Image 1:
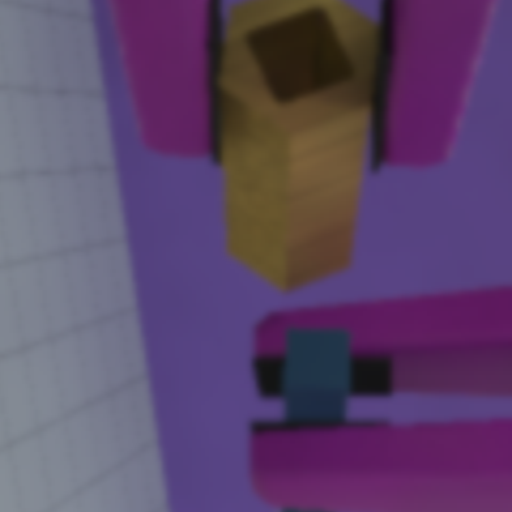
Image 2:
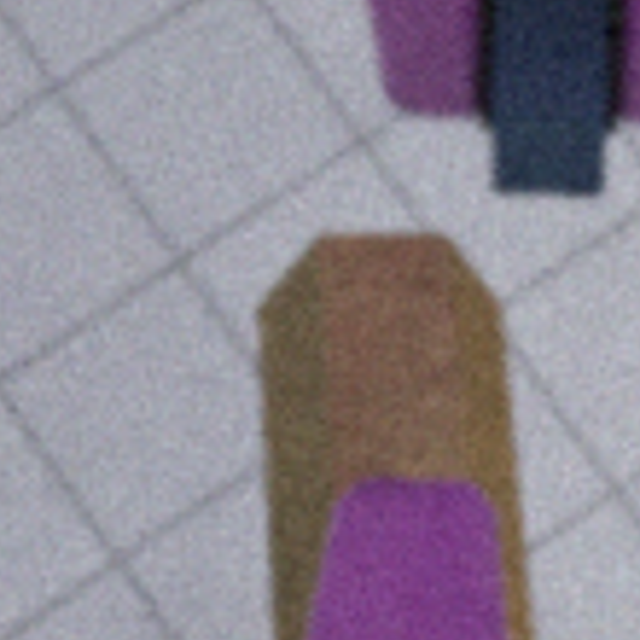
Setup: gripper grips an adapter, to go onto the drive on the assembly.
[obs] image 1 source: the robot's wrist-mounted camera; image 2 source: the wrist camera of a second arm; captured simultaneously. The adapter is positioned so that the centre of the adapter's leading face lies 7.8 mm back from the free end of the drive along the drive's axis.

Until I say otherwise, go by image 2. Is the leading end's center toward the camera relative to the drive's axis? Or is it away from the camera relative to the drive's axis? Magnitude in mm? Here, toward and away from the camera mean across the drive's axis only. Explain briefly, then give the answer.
Image 2: leading end at [379, 300], drive at [548, 157]
Image 1: leading end at [292, 228], drive at [317, 357]
Let g be the gap along the axis, d the offset away from image 2's camera, and s the offset to the right in image 2
s ≈ -8.9 mm
In image 2 it looks 7.8 mm out along the axis: 0.76 g + 0.65 d + 0.03 s = 7.8
In image 1 it looks -3.2 mm across the axis (right is positive): -1.0 d - 0.01 s = -3.2
Solving: g = 7.8 mm, d = 3.3 mm
Answer: Away, 3.3 mm
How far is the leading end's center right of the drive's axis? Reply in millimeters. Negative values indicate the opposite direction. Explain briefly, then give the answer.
Leading end at [379, 300], drive at [548, 157]
Gap along the axis ≈ 7.8 mm
Pushed straight on, it lands at [386, 186]
Its miss has a component of 159.7 px left
Scale that way ≈ 17.96 px/mm
Offset = 159.7 / 17.96 = 8.9 mm
Answer: -8.9
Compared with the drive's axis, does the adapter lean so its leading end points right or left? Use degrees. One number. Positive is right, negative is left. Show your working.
Leading end at [379, 300]
10 mm back along its center line: [391, 454]
If it were straight, that would be at [370, 455]
The difference has a component of 20.7 px right
At about 18.8 px/mm, that's 20.7 / 18.8 = 1.1 mm
Its back end leans asin(1.1 / 10) = 6° that way, so its leading end points left
Answer: -6
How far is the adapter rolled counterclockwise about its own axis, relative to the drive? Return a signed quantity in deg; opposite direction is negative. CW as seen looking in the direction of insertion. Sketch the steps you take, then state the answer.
Across its leading end, its midline runs from [288, 334] to [474, 265]
Matched to the drive, that would run from [273, 306] to [485, 294]
So it's rolled about 26° counterclockwise
Answer: +26
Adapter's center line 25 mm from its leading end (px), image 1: [299, 75]
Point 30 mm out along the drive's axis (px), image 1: [330, 166]
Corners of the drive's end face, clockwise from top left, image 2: [490, 114], [608, 118], [602, 197], [490, 193]
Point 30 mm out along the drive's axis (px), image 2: [534, 636]
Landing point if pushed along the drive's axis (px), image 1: [291, 274]
